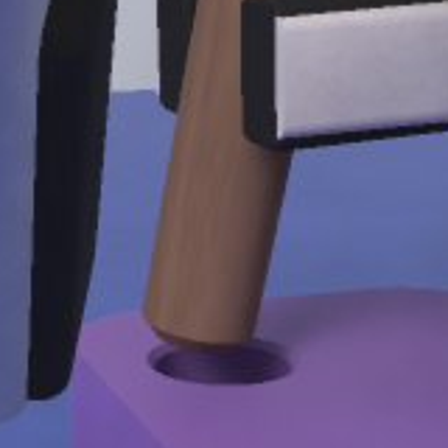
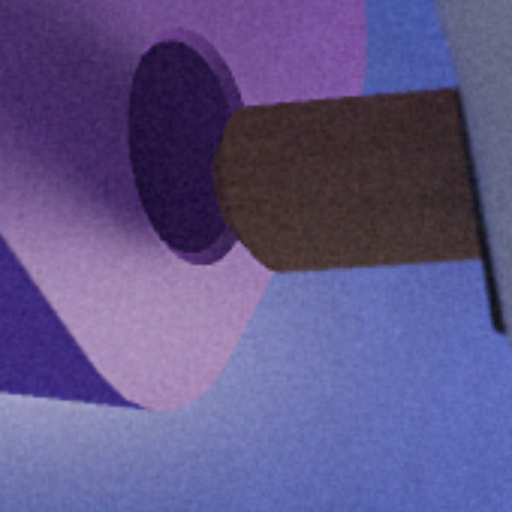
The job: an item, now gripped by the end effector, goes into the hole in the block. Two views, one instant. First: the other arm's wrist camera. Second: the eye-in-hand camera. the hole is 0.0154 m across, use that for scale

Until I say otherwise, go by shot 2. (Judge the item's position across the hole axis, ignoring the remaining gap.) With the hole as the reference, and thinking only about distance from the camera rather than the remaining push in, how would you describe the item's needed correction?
Closer to the camera
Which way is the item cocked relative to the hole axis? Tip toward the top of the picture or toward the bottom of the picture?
down
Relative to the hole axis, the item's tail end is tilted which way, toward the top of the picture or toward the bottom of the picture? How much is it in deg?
up, 9 degrees
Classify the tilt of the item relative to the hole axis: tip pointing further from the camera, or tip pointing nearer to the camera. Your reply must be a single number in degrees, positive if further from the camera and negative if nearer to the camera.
1
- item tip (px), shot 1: (194, 338)
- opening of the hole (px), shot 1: (223, 359)
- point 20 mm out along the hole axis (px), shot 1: (228, 180)
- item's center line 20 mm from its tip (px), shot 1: (229, 161)
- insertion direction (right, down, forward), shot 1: [0.01, 0.92, 0.39]
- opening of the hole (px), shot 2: (197, 152)
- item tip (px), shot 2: (244, 193)
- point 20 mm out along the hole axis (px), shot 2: (447, 177)
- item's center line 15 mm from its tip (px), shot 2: (422, 179)
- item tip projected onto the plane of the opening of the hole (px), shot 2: (212, 190)
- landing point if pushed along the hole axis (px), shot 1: (194, 361)
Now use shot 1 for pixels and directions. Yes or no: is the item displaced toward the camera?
Yes
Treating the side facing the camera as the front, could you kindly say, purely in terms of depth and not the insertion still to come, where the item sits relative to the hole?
In front of it
